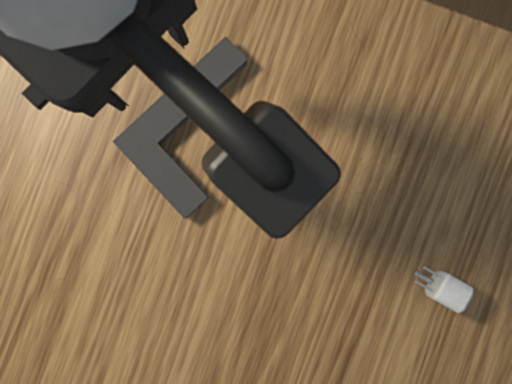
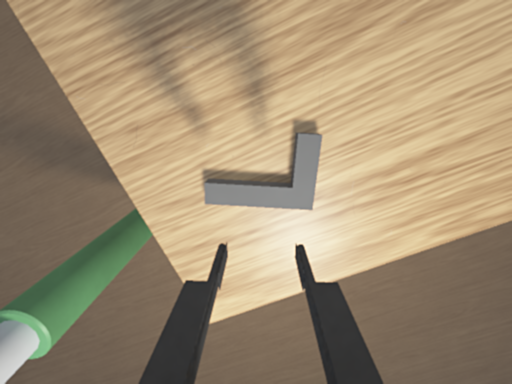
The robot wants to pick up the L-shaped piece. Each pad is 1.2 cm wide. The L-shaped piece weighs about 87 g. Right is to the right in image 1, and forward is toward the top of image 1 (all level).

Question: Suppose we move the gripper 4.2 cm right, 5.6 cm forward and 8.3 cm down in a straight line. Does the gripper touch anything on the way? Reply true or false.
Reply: false
